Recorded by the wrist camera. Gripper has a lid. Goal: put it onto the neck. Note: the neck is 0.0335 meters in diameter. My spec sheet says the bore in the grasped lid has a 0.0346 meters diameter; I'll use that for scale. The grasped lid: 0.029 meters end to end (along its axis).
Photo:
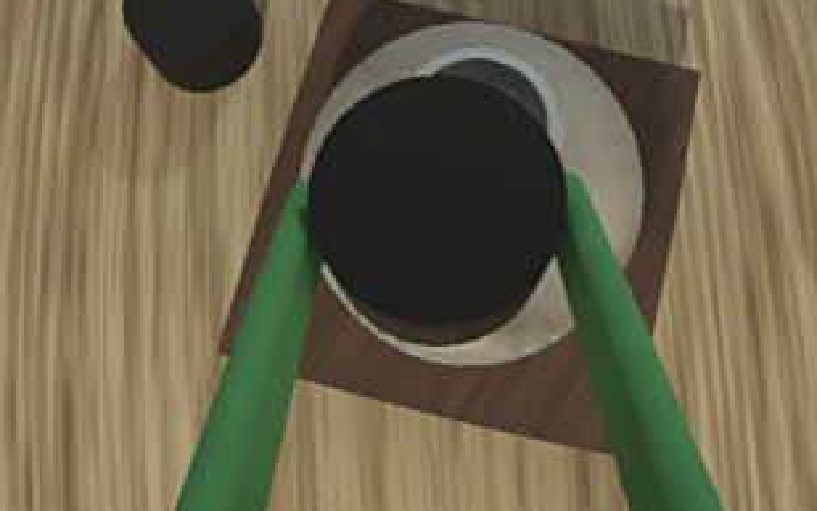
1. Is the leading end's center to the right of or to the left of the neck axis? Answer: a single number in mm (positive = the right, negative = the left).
-7
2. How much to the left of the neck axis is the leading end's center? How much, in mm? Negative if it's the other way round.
7
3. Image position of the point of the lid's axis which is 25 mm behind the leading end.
(437, 202)
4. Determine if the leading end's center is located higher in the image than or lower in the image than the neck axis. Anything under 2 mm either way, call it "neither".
lower
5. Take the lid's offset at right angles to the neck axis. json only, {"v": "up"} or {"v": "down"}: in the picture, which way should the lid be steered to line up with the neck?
{"v": "up"}
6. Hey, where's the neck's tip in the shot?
(478, 124)
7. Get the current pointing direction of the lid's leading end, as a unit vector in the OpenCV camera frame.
[-0.01, 0.40, 0.92]
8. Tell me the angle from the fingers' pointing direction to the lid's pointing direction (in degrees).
36.7°
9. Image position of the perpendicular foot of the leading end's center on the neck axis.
(479, 112)
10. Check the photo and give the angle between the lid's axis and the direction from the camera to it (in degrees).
12.7°
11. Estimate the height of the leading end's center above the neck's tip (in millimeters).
7 mm
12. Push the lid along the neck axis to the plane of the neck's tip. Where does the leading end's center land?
(438, 246)
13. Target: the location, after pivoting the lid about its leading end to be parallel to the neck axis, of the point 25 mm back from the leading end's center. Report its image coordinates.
(436, 206)
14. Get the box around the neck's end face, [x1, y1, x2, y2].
[395, 47, 560, 204]
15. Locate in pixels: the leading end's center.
(438, 238)
